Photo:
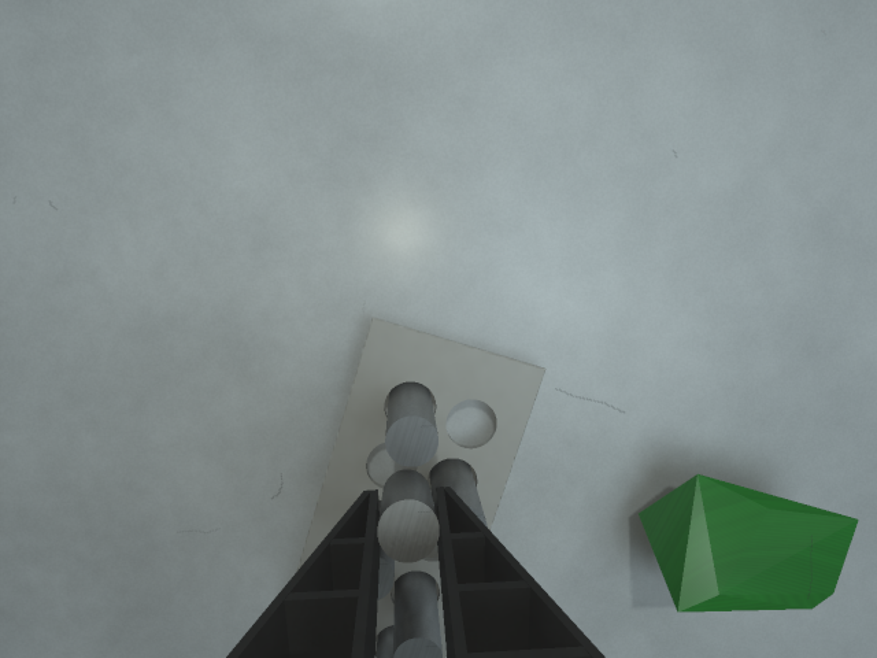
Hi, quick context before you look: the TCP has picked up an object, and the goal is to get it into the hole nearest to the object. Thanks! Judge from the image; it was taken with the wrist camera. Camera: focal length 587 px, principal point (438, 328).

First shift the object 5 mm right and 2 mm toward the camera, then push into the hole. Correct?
No. That move goes the wrong way. Swing the object's tail end 13.2° away from the camera, pivoting on its tip. Shift the object 5 mm left and 2 mm toward the camera. Then push it straight in.

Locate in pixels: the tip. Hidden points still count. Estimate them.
(406, 493)

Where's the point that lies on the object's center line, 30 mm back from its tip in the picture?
(408, 520)

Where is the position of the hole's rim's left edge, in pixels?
(366, 465)

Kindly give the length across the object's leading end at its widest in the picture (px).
49 px

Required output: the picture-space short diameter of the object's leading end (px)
47 px

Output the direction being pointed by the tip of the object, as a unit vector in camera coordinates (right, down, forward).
[-0.06, 0.07, 1.00]

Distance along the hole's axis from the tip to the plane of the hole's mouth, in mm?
16 mm

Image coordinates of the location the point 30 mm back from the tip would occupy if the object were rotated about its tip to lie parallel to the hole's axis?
(407, 548)

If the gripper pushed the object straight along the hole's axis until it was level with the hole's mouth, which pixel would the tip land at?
(406, 471)

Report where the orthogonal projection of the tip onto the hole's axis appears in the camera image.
(390, 487)
